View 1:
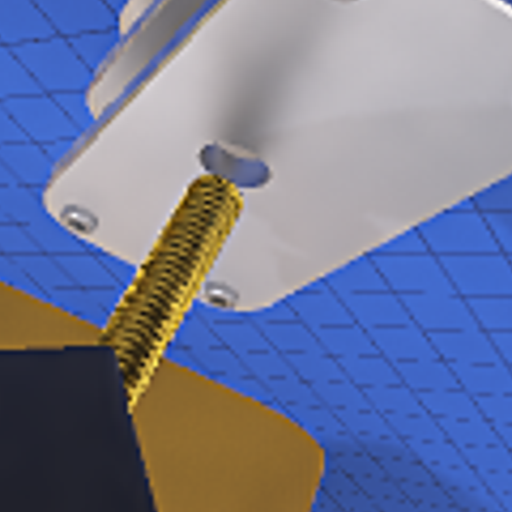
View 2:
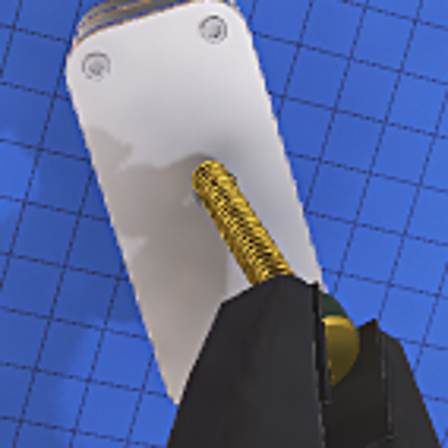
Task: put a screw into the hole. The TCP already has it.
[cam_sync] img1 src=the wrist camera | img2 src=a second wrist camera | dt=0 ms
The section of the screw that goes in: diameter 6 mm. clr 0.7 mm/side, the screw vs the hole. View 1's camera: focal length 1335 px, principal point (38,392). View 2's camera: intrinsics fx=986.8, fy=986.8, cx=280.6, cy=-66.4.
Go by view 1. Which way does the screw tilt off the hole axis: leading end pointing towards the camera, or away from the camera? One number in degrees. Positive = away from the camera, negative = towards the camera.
21
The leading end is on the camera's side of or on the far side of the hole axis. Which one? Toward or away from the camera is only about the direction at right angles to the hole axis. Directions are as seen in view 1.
Far side
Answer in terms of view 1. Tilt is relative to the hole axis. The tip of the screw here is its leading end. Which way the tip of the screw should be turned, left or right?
It should be turned to the left.
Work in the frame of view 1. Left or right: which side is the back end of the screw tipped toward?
Left
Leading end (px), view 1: (216,197)
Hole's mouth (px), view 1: (234,165)
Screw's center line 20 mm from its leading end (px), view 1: (144,323)
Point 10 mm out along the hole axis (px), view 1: (201,251)
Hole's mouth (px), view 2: (216,190)
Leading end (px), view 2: (208,175)
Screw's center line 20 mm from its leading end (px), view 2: (254,250)
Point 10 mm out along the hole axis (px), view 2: (221,213)
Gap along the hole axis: 2.0 mm
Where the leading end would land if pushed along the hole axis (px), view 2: (207,171)
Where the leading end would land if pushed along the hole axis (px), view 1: (222,180)
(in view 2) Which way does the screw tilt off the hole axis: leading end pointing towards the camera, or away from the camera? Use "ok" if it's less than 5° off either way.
Towards
